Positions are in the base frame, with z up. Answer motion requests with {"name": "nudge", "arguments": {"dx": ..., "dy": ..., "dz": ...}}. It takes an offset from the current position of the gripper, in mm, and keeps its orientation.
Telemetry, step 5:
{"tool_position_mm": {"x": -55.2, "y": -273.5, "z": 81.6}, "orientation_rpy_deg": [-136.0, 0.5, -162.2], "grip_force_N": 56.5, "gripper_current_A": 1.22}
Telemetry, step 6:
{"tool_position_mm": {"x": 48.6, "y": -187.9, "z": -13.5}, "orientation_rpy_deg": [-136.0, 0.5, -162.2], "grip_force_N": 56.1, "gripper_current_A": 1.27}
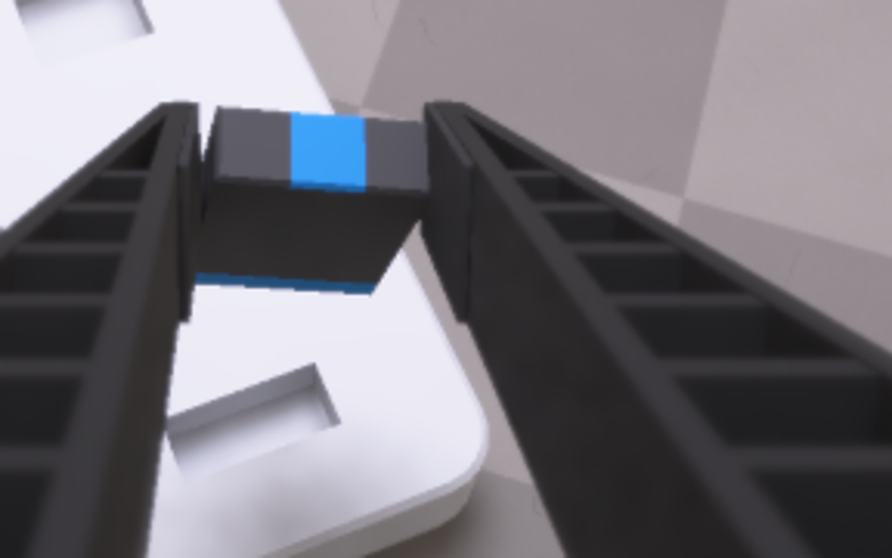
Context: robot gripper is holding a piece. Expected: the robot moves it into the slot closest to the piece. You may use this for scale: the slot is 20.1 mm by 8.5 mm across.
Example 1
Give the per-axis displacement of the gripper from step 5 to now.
{"x": 103.8, "y": 85.6, "z": -95.1}
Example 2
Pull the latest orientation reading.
[-136.0, 0.5, -162.2]
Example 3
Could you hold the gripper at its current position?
{"name": "nudge", "arguments": {"dx": 0.0, "dy": 0.0, "dz": 0.0}}
